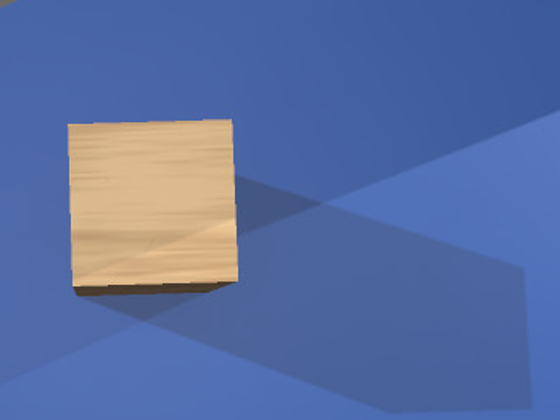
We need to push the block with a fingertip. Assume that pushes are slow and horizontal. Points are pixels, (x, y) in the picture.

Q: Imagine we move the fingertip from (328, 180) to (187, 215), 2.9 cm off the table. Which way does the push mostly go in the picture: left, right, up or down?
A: left

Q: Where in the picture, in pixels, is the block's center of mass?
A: (145, 217)

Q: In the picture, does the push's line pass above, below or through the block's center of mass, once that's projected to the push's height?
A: Through it

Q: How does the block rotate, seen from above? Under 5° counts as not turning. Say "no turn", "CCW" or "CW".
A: no turn
